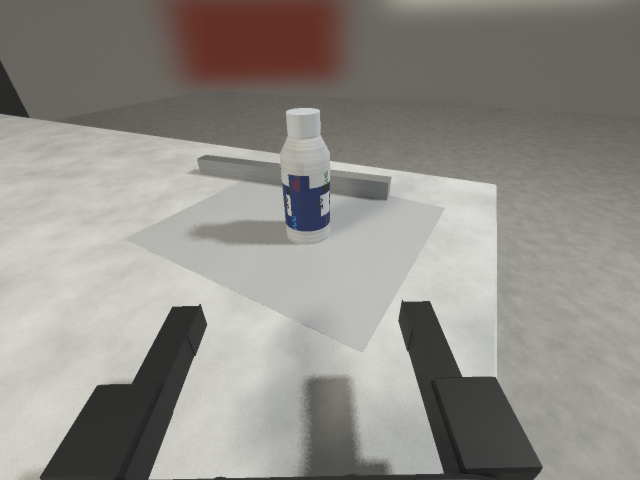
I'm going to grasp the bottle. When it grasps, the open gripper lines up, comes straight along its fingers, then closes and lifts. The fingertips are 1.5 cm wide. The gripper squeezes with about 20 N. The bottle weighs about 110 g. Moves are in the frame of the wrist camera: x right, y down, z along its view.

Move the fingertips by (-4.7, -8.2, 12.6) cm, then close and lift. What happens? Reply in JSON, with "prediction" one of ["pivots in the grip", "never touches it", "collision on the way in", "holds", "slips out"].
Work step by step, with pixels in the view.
Open fingertips: (204, 192) and (313, 189)
Their height above the table: 5.1 cm
Way in: a finger hits the bottle at (313, 188).
Answer: {"prediction": "collision on the way in"}

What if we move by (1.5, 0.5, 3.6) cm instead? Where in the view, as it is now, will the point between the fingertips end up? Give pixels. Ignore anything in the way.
(329, 306)

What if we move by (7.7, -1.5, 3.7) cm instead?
(427, 275)

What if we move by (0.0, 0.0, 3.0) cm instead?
(304, 300)

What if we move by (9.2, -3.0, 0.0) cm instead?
(481, 253)

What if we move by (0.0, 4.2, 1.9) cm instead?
(303, 378)

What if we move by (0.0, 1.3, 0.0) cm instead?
(302, 338)

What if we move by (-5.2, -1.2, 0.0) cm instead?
(199, 289)
